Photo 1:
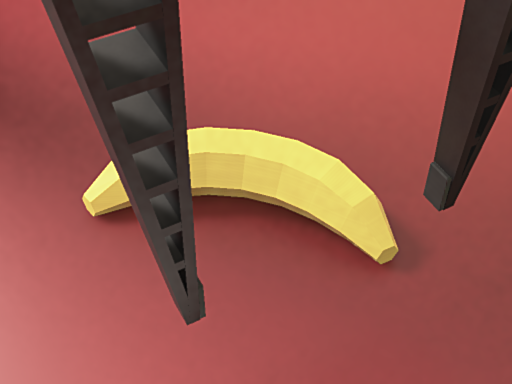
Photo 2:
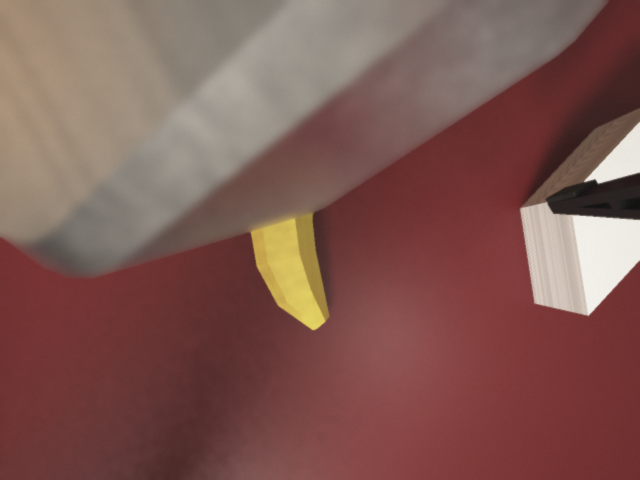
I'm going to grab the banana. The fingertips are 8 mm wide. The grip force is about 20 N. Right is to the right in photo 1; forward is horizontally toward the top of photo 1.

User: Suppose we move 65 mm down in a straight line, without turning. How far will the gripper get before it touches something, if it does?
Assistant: About 54 mm
